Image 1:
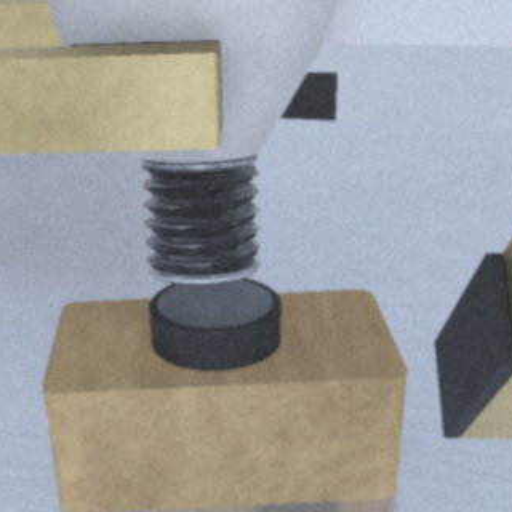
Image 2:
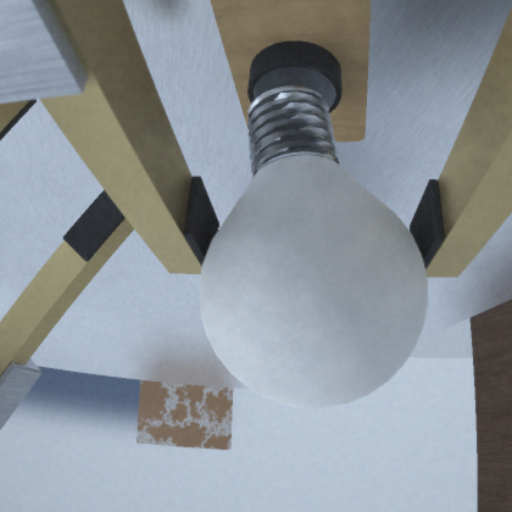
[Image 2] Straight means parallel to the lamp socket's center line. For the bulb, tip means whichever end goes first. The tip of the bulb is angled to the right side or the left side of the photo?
It is angled to the left side.
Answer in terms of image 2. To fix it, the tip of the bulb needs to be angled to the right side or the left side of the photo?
It needs to be angled to the right side.
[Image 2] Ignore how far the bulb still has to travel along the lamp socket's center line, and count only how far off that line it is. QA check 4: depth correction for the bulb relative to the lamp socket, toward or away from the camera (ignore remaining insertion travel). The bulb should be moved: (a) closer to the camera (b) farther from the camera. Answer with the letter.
b
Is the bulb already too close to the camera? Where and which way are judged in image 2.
Yes
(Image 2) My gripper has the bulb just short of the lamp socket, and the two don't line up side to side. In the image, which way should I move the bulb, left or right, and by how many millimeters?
Right, 2.0 mm
